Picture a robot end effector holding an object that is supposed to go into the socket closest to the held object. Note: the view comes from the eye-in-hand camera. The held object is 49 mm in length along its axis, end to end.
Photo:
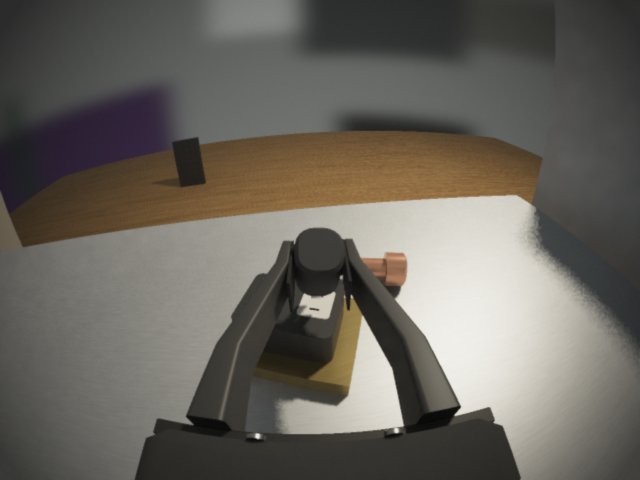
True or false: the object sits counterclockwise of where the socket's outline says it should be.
True.

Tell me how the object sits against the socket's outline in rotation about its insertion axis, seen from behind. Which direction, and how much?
Counterclockwise, 14 degrees

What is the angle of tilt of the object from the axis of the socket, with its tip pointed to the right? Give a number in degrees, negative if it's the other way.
-3

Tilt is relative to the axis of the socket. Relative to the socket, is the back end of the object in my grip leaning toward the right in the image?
Yes

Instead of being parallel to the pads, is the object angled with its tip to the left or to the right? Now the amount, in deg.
Left, 4 deg

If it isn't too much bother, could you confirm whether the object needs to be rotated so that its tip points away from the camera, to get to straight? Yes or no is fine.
No

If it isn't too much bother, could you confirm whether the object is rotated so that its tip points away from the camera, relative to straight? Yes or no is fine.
Yes
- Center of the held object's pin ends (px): (315, 288)
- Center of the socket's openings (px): (316, 302)
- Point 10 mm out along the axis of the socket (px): (316, 291)
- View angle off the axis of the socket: 46 deg
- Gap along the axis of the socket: 12.9 mm
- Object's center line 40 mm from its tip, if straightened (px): (313, 233)
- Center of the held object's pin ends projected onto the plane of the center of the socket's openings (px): (316, 302)
